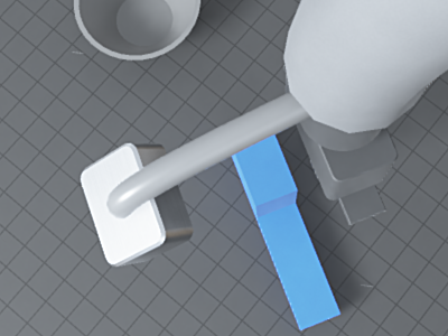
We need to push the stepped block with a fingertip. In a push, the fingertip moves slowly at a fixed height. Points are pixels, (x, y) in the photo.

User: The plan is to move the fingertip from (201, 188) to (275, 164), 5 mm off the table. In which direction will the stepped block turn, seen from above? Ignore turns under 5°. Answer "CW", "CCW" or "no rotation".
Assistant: CW

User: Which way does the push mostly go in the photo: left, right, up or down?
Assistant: right
